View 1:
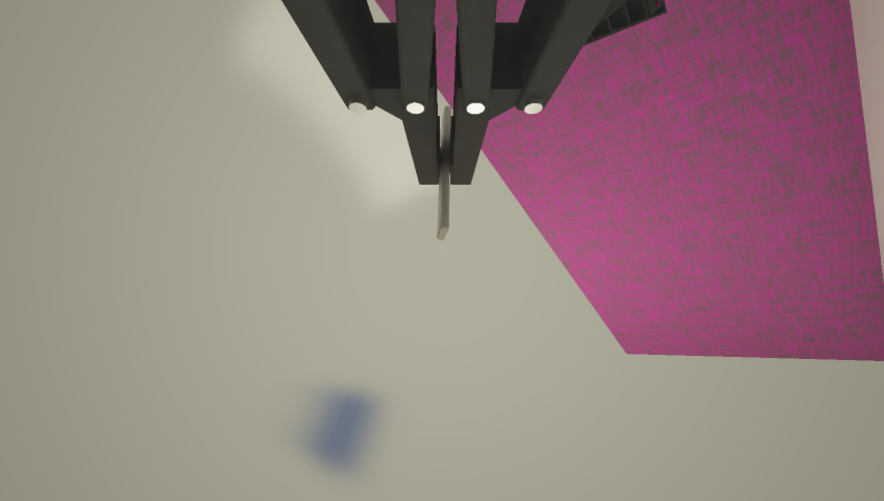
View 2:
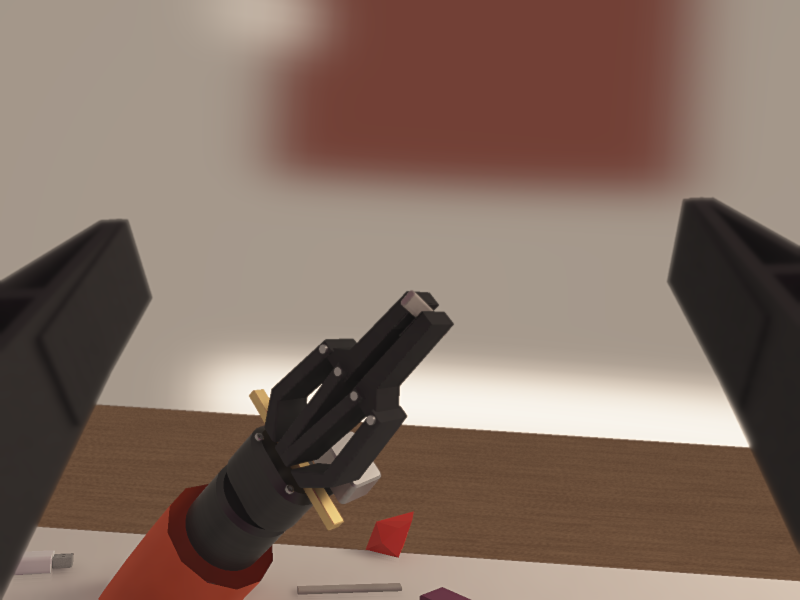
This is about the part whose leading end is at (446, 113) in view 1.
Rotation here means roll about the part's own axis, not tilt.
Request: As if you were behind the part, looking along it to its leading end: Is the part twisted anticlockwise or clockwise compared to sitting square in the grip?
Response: clockwise

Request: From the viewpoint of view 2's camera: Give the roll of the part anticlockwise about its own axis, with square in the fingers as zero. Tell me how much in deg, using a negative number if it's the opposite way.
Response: 12

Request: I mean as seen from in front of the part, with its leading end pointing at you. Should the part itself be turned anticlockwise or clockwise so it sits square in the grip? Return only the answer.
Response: clockwise
